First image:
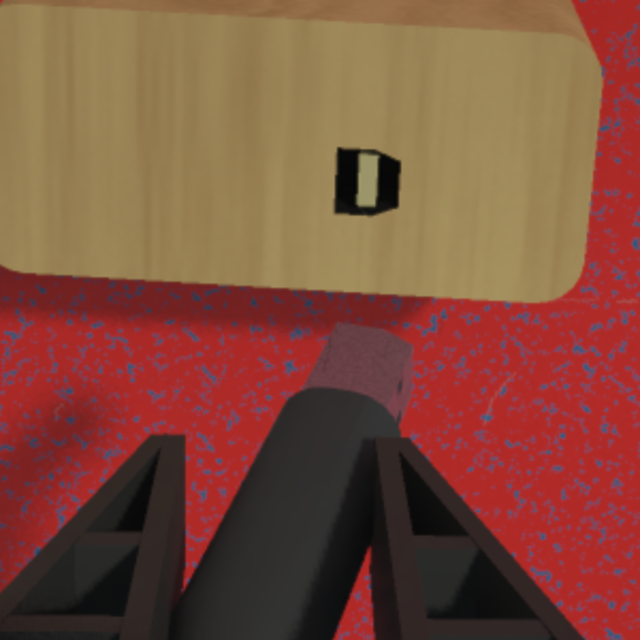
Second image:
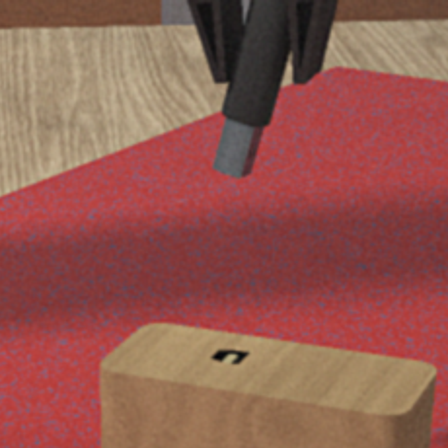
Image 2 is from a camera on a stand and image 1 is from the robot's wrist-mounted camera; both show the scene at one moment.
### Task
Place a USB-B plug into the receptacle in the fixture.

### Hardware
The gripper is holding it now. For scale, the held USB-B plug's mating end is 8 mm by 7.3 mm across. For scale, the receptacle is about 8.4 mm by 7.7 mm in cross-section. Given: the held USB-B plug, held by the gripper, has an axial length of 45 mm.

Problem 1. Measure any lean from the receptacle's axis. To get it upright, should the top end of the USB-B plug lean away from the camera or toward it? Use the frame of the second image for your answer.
toward
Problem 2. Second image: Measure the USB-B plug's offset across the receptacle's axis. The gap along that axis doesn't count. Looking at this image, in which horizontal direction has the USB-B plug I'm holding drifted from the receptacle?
To the left.
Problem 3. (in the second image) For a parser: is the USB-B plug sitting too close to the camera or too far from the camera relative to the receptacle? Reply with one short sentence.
It is too far from the camera.
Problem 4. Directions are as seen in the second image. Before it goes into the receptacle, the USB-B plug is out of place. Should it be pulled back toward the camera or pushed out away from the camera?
Pulled back
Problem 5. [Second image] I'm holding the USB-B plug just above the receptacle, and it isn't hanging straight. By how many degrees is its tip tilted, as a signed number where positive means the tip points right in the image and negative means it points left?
-14°
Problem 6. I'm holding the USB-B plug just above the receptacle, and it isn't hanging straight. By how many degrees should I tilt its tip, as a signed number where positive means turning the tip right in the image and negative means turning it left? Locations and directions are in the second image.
14°
